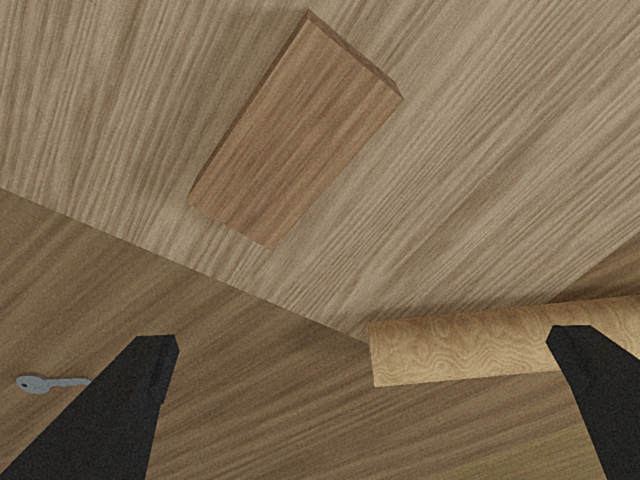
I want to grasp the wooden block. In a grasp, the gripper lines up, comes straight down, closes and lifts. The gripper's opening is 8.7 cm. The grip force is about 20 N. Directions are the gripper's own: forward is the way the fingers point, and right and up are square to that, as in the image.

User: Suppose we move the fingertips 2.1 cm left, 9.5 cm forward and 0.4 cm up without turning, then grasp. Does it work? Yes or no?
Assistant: Yes

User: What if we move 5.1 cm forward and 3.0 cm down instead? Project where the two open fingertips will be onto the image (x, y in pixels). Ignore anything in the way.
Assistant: (229, 287) and (462, 282)

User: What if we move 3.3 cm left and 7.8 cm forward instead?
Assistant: (143, 183) and (371, 177)
